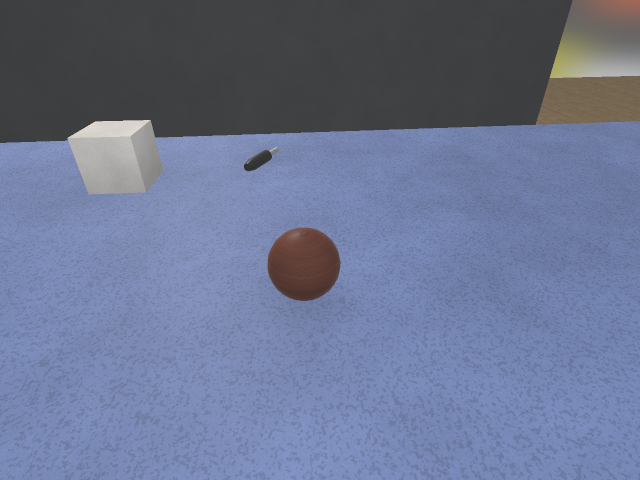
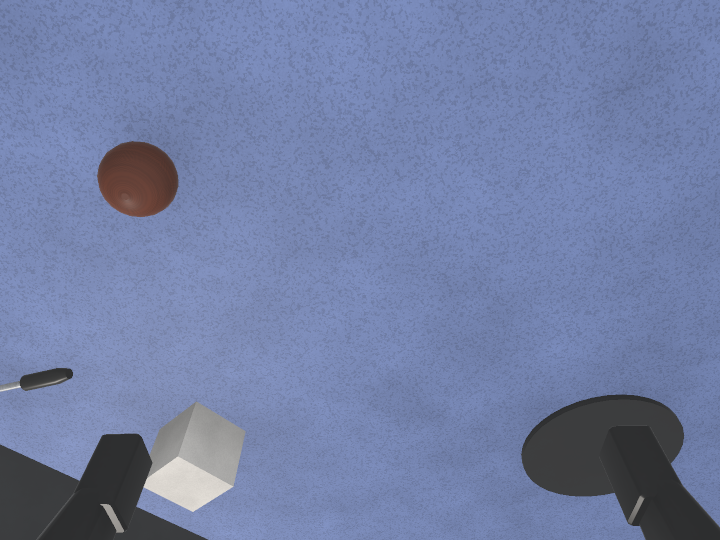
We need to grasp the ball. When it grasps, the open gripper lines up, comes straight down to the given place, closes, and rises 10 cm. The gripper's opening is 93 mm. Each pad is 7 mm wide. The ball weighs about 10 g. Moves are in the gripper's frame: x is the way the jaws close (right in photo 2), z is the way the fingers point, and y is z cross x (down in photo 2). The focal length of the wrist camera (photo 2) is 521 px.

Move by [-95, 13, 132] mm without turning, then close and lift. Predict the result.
It slips out of the fingers as they lift.

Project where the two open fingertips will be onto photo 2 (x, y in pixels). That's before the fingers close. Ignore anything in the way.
[39, 209] and [254, 204]

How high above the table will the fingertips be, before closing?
23 mm

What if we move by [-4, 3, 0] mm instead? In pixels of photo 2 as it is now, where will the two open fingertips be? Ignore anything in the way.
[134, 456] and [582, 449]

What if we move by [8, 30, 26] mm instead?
[235, 435] and [571, 430]

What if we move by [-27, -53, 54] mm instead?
[53, 109] and [451, 98]
